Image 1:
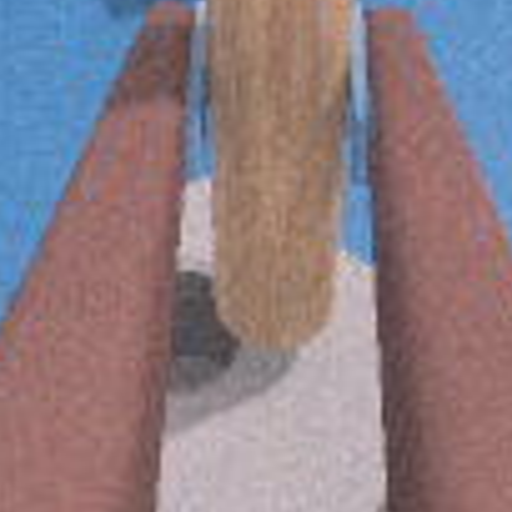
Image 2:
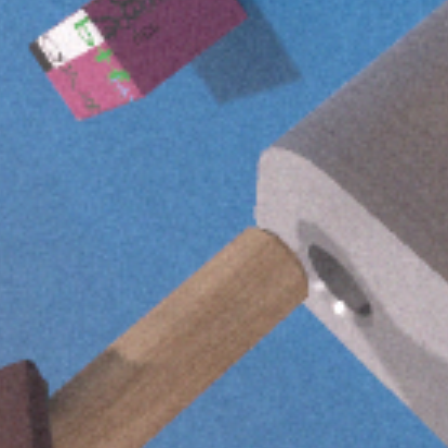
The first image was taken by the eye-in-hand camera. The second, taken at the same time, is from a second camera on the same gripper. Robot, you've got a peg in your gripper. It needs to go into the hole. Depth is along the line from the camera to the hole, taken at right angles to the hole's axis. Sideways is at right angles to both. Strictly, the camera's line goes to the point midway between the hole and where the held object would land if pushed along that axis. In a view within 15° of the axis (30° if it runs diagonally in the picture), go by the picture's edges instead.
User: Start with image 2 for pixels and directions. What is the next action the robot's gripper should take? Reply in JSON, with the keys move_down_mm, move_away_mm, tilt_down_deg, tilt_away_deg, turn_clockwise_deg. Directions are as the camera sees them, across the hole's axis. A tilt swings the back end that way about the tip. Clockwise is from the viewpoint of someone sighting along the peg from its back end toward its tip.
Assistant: {"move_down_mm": 5.6, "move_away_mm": 4.7, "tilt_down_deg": 0, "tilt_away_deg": 0, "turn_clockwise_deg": 0}
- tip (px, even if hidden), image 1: [274, 298]
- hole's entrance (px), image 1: [182, 324]
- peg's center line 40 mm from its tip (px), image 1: [278, 12]
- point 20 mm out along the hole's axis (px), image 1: [175, 200]
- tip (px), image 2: [283, 256]
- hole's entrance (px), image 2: [334, 284]
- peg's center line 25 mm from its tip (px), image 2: [108, 410]
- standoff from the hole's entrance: 4 mm
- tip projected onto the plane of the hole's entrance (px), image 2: [310, 233]
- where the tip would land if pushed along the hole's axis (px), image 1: [274, 322]
